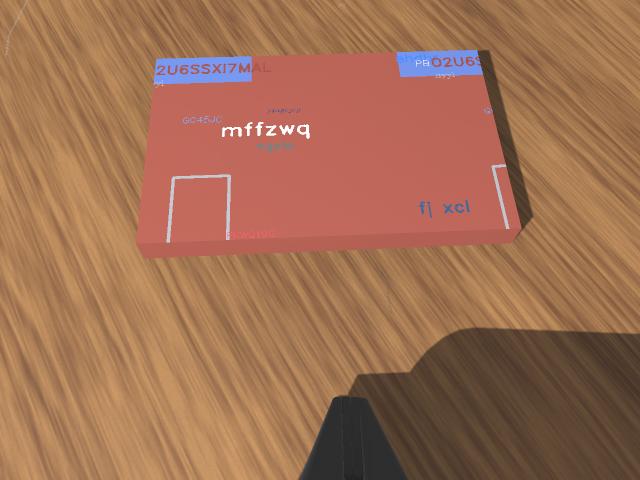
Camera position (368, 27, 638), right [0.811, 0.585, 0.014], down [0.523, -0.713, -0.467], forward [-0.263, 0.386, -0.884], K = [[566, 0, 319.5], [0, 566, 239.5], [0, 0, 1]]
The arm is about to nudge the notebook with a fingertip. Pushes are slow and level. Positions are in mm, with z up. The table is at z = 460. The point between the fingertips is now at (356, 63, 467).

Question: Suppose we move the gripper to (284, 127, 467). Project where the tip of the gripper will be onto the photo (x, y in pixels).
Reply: (286, 146)

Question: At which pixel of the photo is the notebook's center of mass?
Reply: (323, 145)

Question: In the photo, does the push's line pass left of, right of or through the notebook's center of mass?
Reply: Left of it

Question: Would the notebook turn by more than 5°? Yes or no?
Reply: Yes

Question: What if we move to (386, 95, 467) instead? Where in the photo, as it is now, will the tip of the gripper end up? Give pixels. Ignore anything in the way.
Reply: (489, 373)

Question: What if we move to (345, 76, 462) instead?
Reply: (341, 350)
